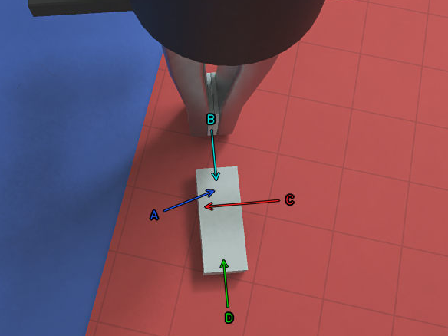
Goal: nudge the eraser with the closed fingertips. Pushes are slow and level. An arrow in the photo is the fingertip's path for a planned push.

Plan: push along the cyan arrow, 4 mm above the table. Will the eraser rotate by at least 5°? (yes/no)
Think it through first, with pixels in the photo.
The push goes from (211, 130) to (216, 179).
In the photo, it goes mostly down.
The center of mass is at (220, 220).
The push's line passes through the center of mass.
Pushing down, through the center of mass, slides it with almost no turn.
Answer: no
